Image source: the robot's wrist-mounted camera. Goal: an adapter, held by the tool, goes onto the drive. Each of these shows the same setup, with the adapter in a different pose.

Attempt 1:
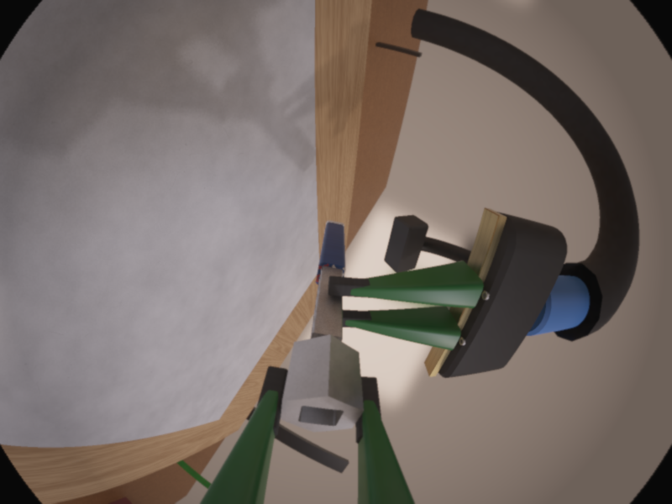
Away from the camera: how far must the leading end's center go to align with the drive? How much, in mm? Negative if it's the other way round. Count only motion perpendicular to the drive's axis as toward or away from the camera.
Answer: 0.1

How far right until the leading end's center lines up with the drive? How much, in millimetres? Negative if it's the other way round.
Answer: 0.1

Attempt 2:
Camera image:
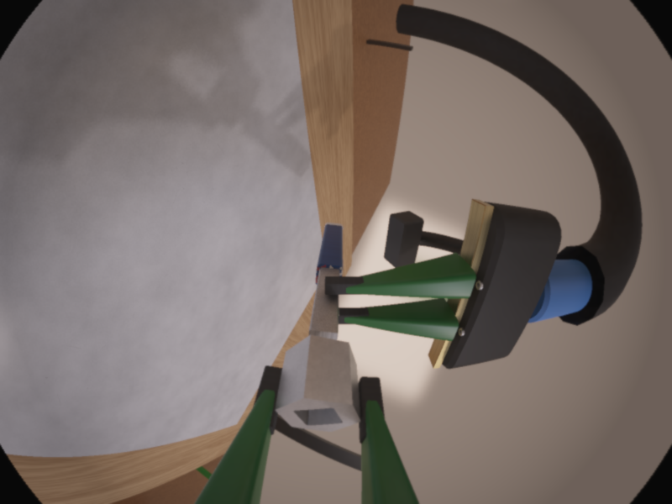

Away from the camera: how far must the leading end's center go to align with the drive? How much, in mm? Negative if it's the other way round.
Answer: 4.2

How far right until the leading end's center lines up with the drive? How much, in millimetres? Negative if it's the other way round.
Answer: -0.4
